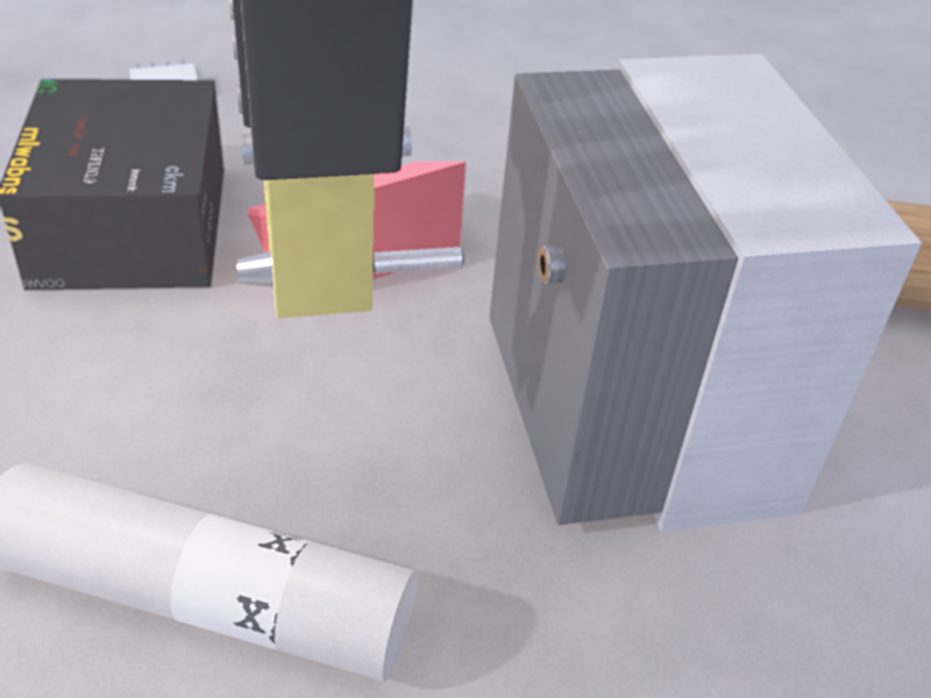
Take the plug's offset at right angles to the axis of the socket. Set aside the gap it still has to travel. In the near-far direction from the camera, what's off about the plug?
It's too far from the camera.

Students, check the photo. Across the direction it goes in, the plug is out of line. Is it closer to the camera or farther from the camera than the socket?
Farther

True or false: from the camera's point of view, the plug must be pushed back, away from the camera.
False

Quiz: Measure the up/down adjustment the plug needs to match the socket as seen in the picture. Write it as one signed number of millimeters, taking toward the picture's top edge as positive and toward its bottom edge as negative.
-2.7 mm

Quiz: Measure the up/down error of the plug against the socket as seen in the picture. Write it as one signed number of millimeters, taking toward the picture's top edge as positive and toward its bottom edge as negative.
+2.7 mm

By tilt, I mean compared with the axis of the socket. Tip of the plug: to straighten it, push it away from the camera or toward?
Away

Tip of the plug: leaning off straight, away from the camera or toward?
Toward

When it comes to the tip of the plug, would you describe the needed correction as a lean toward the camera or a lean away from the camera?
Away
